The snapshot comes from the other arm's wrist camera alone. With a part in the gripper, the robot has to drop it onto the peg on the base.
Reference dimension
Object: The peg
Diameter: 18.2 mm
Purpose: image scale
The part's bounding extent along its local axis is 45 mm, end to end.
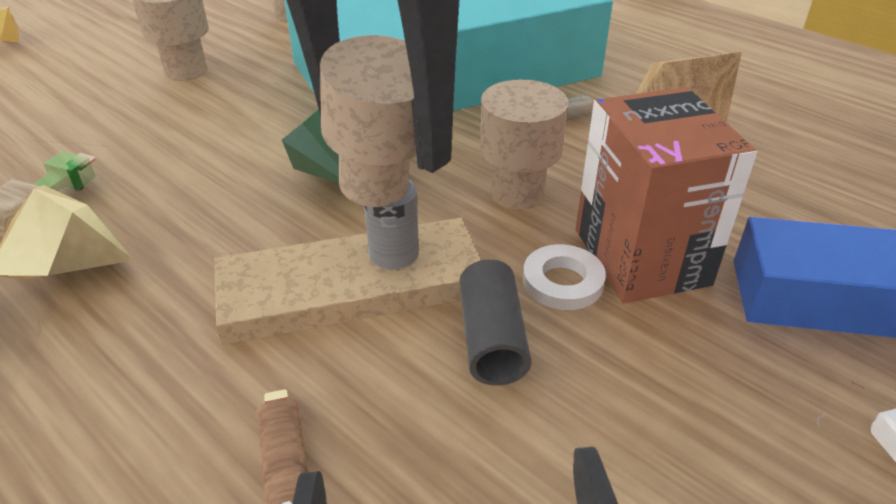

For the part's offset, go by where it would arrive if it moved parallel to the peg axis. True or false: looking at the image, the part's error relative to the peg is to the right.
False
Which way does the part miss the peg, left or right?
left
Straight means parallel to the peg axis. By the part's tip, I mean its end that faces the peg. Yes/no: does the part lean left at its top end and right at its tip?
no
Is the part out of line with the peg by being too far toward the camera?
Yes
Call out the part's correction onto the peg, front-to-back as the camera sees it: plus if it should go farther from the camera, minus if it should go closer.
+2 mm
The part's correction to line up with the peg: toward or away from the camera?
Away
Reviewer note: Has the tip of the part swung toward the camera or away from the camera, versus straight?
The tip has swung 8° away from the camera.
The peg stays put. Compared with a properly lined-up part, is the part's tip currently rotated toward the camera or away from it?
The tip is rotated 8° away from the camera.
